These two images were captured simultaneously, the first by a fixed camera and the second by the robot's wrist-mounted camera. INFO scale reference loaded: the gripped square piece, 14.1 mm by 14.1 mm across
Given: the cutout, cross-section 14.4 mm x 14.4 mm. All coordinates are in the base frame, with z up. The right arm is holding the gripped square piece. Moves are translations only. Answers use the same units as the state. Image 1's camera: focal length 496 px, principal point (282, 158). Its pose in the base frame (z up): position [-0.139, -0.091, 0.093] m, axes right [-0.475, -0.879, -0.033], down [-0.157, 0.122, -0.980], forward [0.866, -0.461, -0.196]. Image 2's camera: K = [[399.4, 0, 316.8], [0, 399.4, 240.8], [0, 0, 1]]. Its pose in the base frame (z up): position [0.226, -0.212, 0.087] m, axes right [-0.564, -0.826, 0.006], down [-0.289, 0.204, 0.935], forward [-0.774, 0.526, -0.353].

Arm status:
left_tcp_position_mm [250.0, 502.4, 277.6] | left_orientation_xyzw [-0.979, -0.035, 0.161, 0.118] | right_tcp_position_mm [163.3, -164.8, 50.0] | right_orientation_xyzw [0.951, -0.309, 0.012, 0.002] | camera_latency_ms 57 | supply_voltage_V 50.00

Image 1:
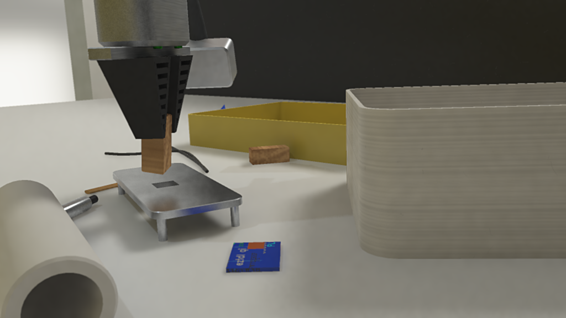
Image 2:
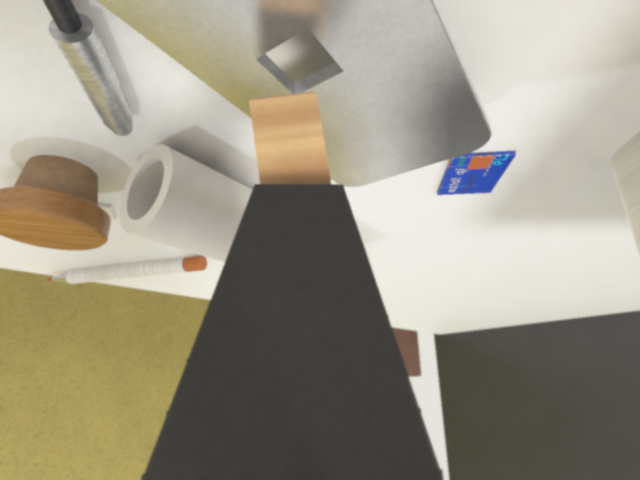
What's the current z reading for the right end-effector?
50.0
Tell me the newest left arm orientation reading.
[-0.979, -0.035, 0.161, 0.118]
